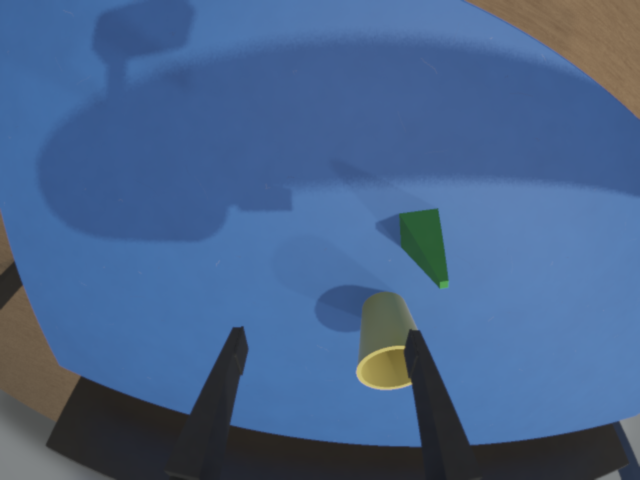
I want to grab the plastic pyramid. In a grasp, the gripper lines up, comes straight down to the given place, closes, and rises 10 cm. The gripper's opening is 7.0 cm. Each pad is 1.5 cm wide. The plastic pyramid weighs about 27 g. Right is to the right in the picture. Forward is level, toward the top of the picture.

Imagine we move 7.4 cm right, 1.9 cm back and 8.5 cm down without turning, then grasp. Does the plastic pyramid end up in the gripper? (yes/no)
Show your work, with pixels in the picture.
Open fingertips: (384, 262) and (478, 262)
Their height above the table: 4.6 cm
Way in: clear.
The fingers overlap it by 2.6 cm from their tips.
Width at the pads: 1.7 cm
Once gripped, the pads press on it about 10° from head-on.
Weight: about 27 g
Center of mass: (425, 242), 0.1 cm horizontally from the middle of where it's gripped
The pads can hold that.
Answer: yes

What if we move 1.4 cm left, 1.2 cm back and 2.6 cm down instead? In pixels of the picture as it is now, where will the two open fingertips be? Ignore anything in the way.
(233, 315) and (366, 318)

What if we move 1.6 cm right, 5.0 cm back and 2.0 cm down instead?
(292, 369) and (411, 368)

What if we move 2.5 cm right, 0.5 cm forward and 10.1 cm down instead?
(313, 219) and (415, 221)

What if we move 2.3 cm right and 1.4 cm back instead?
(299, 359) and (446, 356)
